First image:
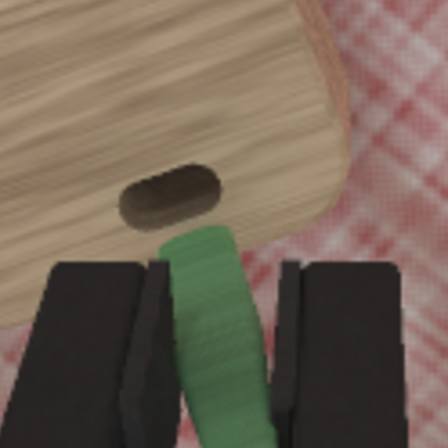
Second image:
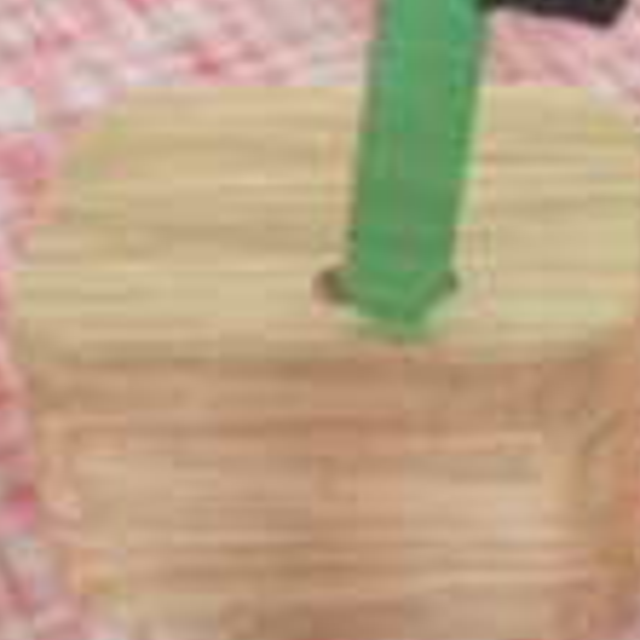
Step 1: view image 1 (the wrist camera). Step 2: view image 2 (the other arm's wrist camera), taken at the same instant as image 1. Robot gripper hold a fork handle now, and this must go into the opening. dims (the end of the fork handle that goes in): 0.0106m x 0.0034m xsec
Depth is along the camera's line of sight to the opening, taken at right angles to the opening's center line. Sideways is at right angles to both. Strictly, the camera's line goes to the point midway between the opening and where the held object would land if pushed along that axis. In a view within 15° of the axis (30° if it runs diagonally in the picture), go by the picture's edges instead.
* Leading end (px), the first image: [193, 238]
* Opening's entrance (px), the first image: [169, 198]
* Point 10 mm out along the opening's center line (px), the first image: [160, 222]
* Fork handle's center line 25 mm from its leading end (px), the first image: [205, 293]
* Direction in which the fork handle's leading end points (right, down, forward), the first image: [-0.17, -0.23, 0.96]
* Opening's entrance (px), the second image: [386, 283]
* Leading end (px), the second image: [388, 315]
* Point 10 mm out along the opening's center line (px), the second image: [379, 200]
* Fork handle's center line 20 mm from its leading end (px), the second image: [413, 144]
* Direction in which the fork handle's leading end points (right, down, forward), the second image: [-0.14, 0.83, 0.54]
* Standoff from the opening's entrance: 0.7 mm
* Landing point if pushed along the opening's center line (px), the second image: [388, 321]
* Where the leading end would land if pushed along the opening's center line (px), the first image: [193, 236]
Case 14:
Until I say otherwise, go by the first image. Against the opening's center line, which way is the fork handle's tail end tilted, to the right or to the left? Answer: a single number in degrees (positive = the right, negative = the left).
7.8
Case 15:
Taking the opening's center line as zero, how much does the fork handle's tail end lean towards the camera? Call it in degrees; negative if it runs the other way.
7.3
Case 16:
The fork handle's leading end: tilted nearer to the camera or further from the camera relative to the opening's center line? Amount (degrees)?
7.3° further
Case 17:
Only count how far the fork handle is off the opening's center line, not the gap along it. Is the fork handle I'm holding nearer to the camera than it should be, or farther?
It's farther than it should be.
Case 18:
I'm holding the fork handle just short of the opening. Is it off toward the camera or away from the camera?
It's off away from the camera.
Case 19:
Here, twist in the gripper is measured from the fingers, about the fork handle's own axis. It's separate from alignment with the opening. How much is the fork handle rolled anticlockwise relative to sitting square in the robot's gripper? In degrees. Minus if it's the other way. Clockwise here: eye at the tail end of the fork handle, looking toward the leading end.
17.7
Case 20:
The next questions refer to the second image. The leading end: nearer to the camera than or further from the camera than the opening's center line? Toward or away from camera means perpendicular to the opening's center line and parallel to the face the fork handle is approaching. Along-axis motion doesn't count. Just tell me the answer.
Nearer
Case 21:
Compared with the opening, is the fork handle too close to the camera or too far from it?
Too close
